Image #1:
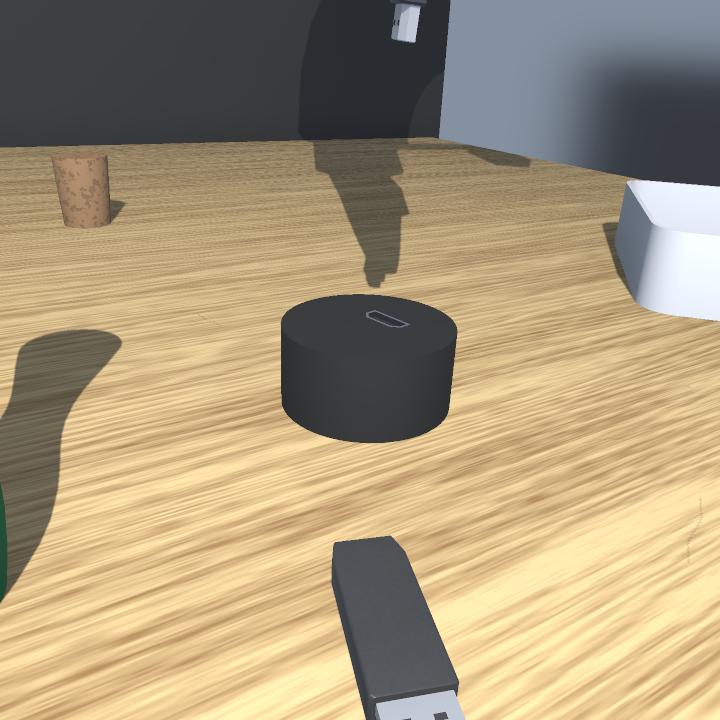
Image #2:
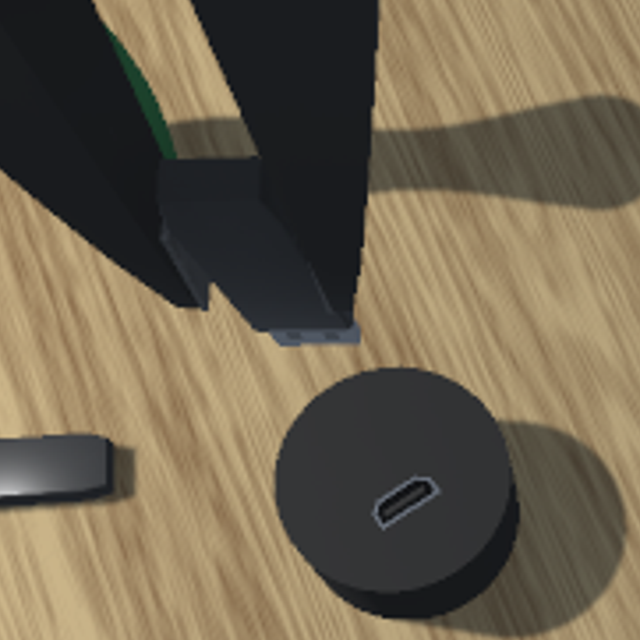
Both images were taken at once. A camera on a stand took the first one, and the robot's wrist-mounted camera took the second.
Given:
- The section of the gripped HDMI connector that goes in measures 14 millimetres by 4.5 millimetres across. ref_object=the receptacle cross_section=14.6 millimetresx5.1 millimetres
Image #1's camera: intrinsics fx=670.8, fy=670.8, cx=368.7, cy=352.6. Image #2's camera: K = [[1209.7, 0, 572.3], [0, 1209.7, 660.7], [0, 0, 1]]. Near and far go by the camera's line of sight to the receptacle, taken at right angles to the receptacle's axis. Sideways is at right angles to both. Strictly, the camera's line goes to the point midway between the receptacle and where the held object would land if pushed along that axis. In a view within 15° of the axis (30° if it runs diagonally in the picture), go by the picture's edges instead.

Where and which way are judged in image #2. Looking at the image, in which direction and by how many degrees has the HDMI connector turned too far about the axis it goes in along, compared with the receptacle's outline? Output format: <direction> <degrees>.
clockwise 35
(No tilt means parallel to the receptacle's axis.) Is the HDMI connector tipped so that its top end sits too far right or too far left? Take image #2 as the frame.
left
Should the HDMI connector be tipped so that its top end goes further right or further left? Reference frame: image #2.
right
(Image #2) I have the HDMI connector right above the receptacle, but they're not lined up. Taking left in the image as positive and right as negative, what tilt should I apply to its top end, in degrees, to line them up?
-5°
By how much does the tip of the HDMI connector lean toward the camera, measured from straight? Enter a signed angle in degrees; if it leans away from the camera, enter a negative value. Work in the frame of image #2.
-3°
